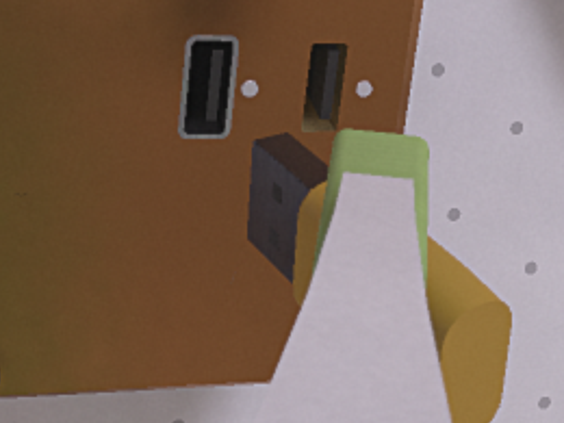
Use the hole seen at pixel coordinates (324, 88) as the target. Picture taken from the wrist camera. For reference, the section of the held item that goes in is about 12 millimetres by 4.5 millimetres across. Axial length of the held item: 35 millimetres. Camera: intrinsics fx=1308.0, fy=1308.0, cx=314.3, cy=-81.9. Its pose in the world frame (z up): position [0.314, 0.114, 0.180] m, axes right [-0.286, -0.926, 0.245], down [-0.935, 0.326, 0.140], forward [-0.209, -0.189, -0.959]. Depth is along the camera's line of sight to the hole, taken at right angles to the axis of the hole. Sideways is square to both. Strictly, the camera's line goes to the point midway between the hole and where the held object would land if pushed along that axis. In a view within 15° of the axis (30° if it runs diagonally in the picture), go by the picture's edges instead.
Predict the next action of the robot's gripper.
Swing the held item's tail end 17.0° left and 8.7° to the near side, pivoting on its tip. Twist it 2.7° clockwise, as seen from its tail end. Shift the held item 10.8 mm right and 6.2 mm to the far side. Then push it straight in.
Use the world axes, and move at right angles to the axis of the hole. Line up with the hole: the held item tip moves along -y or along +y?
-y
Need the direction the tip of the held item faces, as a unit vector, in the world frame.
[0.27, 0.25, -0.93]
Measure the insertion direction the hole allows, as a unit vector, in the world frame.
[0.17, -0.07, -0.98]
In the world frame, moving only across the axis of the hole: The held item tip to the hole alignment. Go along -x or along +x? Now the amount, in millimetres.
-x, 4.8 mm
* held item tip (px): (266, 185)
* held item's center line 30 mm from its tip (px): (437, 340)
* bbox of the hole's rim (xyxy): [300, 43, 348, 131]
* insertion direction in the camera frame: [-0.23, -0.32, 0.92]
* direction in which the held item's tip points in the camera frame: [-0.53, -0.30, 0.79]
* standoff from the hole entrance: 24.5 mm
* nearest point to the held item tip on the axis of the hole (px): (377, 185)
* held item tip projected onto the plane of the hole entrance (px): (228, 85)
